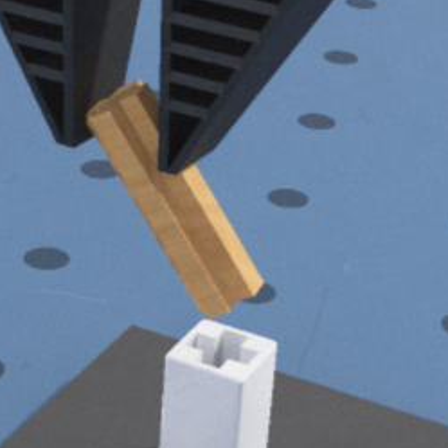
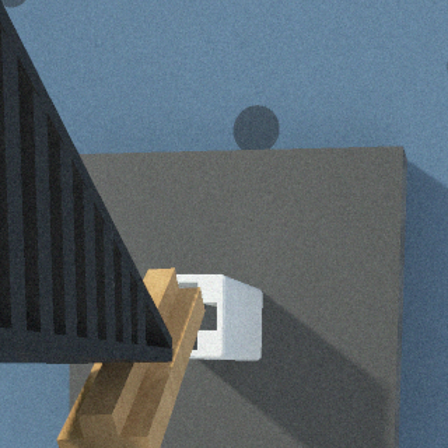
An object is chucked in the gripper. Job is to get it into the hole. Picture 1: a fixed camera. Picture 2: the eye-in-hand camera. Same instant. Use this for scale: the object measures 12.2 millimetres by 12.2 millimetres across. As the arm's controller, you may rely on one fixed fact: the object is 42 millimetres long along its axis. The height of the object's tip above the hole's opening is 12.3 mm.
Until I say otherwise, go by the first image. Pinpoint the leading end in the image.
[231, 297]

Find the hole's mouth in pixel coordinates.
[221, 348]

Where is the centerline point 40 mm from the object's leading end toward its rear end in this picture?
[120, 109]

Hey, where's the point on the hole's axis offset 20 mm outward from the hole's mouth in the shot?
[230, 253]

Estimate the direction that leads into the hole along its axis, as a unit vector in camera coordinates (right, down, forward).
[-0.09, 0.90, 0.43]

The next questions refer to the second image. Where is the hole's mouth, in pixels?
[184, 316]

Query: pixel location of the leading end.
[168, 300]

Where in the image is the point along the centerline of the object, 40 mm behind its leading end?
[110, 442]

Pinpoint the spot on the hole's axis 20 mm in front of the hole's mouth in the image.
[141, 307]

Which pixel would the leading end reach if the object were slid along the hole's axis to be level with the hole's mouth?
[192, 306]

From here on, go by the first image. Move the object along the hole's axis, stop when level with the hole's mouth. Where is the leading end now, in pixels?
[226, 355]

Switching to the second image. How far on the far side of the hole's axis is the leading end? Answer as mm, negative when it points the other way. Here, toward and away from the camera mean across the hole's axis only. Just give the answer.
-1.3

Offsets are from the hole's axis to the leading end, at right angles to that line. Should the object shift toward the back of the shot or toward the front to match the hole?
Toward the back

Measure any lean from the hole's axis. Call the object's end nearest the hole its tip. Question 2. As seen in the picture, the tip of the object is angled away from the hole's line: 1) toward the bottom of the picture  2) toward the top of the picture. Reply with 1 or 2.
2

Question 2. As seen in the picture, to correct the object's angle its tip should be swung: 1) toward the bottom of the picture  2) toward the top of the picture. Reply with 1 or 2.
1

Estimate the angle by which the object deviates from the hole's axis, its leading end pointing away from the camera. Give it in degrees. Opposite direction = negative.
15

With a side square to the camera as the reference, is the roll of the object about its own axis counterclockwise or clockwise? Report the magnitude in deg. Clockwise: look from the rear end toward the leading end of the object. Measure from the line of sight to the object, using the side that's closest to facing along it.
Counterclockwise, 30 deg

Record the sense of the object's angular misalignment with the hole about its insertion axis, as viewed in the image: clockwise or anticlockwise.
anticlockwise

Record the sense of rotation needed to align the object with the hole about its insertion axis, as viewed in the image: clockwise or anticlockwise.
clockwise

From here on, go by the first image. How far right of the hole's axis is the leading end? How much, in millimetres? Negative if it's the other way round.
1.0

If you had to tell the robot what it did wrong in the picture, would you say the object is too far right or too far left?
I'd say it's too far right.

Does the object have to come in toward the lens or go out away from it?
out

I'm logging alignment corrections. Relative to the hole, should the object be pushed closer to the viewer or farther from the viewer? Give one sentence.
It should be pushed farther from the viewer.
